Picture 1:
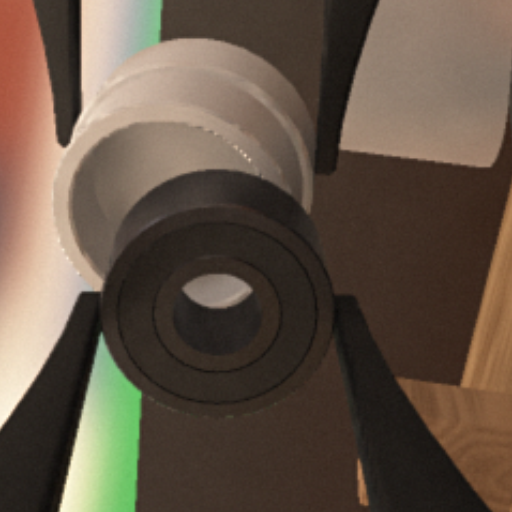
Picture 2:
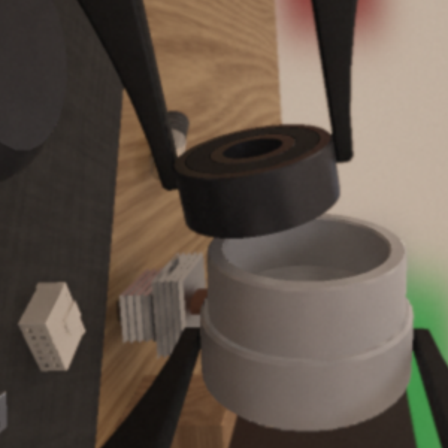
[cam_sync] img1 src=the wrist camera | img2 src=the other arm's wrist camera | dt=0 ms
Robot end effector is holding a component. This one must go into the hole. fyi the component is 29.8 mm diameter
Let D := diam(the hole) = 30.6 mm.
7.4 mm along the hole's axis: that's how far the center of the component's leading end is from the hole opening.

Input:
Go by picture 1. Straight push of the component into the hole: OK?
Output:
Not yet. Swing the component's rear end 8° to the left and 7° further from the camera, pivoting on its leading end. Move the component 8.7 mm to the left. Then push it straight in.
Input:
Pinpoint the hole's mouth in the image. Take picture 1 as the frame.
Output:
(170, 218)
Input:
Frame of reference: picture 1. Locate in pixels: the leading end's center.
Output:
(217, 270)
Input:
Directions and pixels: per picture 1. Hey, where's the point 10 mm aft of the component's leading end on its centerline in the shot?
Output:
(217, 311)
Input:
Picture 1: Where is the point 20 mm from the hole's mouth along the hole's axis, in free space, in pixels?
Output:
(135, 302)
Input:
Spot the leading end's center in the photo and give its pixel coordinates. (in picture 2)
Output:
(263, 201)
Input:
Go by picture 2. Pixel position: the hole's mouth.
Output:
(306, 244)
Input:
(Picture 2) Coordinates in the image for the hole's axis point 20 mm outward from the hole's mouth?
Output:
(307, 139)
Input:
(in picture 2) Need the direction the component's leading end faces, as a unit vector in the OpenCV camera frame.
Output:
[0.16, 0.96, 0.24]
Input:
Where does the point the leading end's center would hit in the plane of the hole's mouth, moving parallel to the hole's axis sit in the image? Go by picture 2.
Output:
(263, 239)
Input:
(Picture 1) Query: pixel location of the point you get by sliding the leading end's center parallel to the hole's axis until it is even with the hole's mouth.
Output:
(226, 241)
